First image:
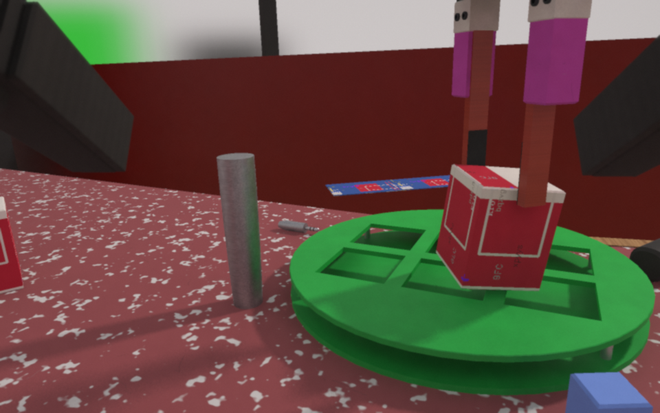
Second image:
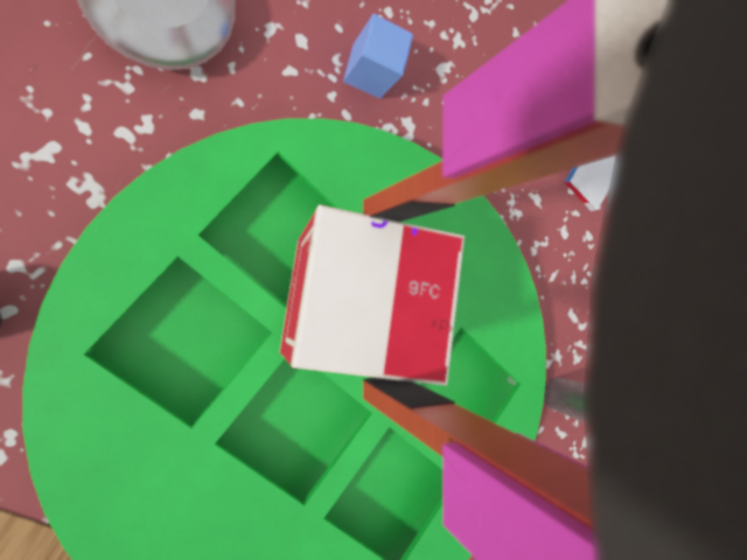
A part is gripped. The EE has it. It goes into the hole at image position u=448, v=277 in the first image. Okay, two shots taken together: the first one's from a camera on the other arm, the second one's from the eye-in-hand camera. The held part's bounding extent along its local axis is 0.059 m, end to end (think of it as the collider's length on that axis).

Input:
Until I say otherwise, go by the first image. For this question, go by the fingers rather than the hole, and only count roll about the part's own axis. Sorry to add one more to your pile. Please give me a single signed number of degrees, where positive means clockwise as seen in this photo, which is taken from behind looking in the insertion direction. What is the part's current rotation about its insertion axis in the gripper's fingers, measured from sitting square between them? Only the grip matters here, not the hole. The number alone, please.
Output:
10
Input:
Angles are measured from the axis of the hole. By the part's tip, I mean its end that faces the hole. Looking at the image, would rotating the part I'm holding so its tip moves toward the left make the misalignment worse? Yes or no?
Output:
Yes
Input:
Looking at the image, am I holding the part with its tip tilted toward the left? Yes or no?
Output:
Yes
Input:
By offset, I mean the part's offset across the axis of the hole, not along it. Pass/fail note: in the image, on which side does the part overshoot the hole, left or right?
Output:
Right
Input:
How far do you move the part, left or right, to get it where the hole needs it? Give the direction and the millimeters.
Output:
20 mm left
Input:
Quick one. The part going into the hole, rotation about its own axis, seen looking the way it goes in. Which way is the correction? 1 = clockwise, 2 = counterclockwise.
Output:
1
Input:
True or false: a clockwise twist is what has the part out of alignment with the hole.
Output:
False
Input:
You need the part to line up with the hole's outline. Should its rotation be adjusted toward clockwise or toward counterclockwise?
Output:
It should be adjusted toward clockwise.
